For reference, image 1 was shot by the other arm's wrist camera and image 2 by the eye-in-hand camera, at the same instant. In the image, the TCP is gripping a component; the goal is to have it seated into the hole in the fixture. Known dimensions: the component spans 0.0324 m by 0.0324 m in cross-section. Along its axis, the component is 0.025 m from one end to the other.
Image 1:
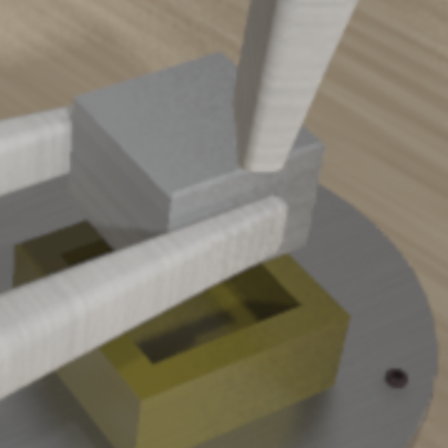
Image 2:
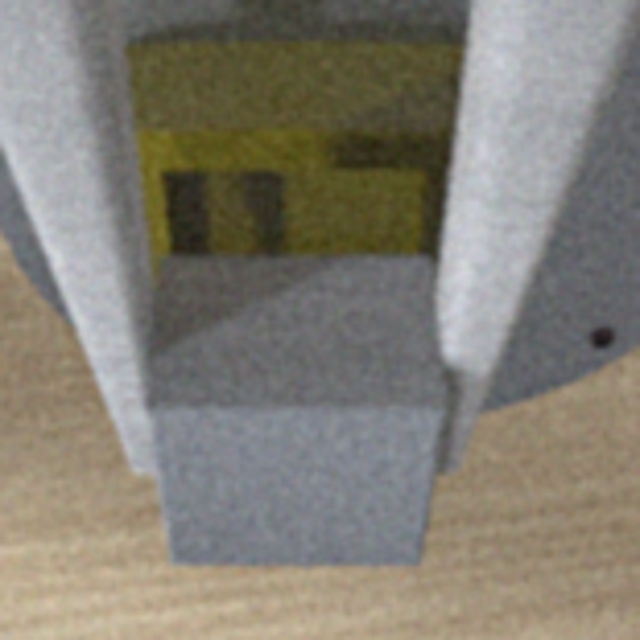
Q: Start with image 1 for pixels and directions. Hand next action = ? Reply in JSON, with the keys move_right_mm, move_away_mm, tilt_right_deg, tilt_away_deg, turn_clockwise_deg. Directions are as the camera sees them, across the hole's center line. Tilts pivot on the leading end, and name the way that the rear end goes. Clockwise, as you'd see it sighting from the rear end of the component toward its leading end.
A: {"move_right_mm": 0.3, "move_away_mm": 0.2, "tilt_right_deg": 0, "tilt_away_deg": 0, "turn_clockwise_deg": 0}
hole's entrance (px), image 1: (179, 279)
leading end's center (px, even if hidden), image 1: (184, 223)
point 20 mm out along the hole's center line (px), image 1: (189, 200)
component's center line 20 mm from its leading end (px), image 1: (195, 139)
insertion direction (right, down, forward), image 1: [-0.03, 0.75, 0.67]
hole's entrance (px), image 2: (295, 263)
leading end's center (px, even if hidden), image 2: (295, 340)
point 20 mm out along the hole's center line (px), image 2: (295, 374)
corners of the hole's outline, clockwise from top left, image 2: (161, 171), (430, 171), (411, 346), (180, 346)
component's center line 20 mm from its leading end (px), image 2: (295, 465)
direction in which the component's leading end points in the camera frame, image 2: [0.00, -0.84, 0.54]
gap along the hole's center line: 14.5 mm
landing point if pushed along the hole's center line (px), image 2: (295, 261)
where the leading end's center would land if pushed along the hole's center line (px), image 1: (177, 280)
